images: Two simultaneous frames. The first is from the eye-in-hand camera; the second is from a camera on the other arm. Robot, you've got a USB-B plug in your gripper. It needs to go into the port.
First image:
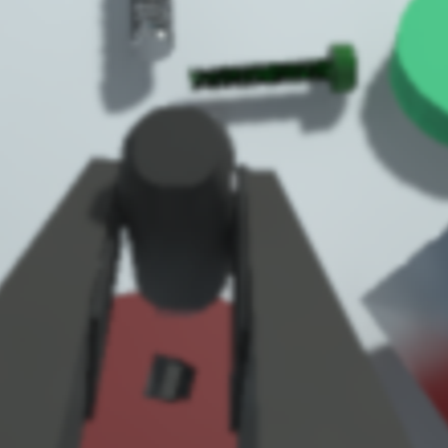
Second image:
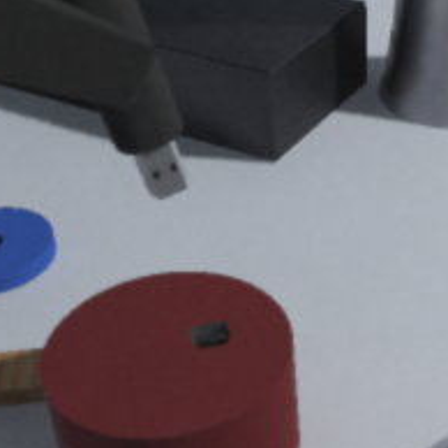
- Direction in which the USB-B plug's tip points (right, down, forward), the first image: [0.10, 0.50, 0.86]
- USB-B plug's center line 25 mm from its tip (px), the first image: [180, 230]
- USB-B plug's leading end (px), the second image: [169, 186]
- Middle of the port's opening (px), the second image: [210, 335]
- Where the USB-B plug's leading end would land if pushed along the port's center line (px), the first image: [173, 404]
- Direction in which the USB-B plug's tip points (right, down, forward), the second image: [0.17, 0.76, 0.62]

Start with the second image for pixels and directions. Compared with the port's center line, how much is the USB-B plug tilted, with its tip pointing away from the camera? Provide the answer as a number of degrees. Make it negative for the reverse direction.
0

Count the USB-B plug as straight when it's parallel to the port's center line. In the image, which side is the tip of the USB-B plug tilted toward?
Right

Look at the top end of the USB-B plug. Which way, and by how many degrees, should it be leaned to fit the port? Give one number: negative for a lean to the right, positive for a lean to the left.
-12°

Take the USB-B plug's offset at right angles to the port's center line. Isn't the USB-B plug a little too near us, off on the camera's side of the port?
Yes

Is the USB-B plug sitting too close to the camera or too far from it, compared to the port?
Too close
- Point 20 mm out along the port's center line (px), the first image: [175, 327]
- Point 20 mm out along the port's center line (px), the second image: [201, 262]

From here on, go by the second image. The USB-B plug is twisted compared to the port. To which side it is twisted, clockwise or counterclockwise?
Counterclockwise

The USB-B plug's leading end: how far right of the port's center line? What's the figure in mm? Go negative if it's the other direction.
-4.2

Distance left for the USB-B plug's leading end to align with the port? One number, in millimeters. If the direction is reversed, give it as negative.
-4.2
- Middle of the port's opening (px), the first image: [171, 379]
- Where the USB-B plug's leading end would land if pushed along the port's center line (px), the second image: [192, 343]
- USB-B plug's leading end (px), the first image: [183, 290]
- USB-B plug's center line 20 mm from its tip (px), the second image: [133, 98]
